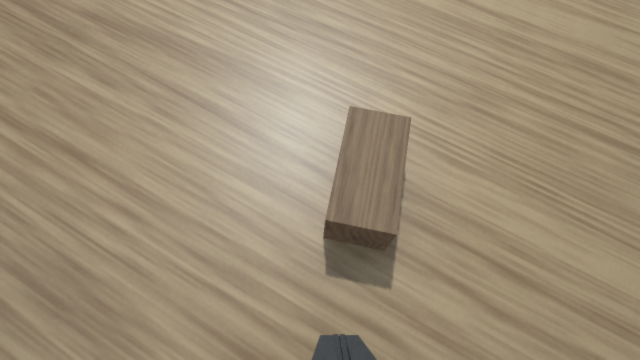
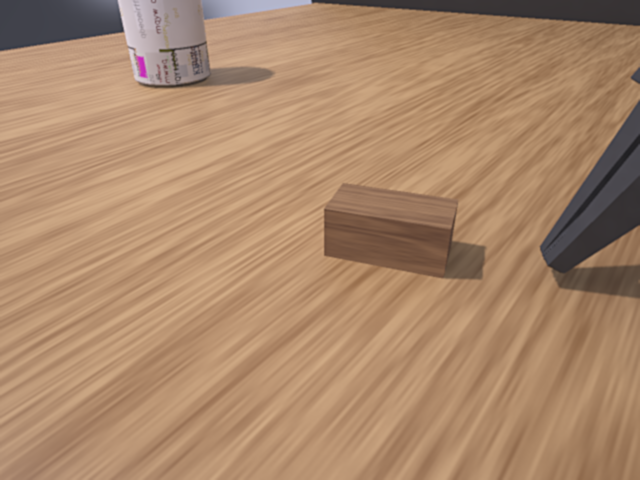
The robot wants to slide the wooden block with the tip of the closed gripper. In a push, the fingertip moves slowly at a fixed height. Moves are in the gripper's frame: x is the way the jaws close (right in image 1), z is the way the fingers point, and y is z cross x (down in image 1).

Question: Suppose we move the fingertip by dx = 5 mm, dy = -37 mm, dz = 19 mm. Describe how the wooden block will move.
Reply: It slides along with almost no turn.
